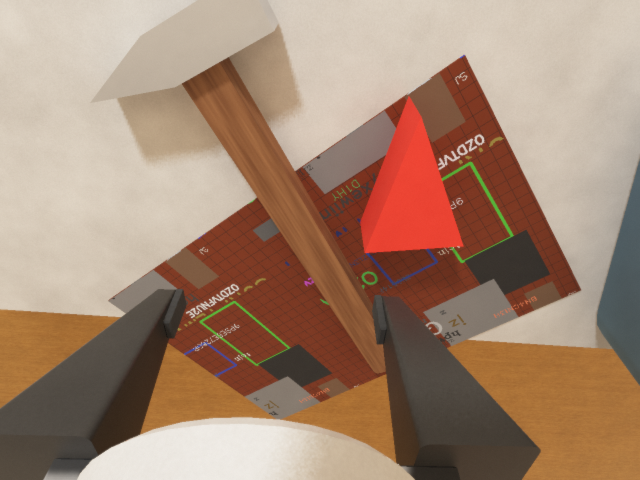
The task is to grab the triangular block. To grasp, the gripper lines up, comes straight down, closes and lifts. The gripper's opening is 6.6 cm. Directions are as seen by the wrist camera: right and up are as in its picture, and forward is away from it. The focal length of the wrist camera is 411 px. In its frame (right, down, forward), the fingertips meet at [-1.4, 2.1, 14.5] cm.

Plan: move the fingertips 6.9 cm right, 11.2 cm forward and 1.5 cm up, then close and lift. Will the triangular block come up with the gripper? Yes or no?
No

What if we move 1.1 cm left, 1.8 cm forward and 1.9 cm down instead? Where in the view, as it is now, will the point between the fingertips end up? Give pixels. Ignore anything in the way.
[256, 341]

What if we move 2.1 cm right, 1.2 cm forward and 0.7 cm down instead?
[336, 313]
